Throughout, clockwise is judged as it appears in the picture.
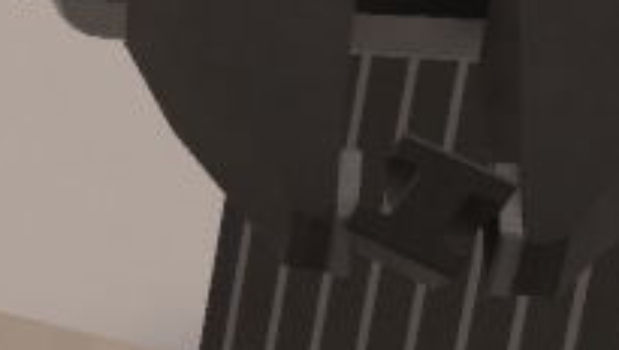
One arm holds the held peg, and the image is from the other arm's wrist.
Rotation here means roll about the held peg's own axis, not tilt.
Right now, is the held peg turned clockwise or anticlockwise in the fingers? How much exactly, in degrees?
23° clockwise
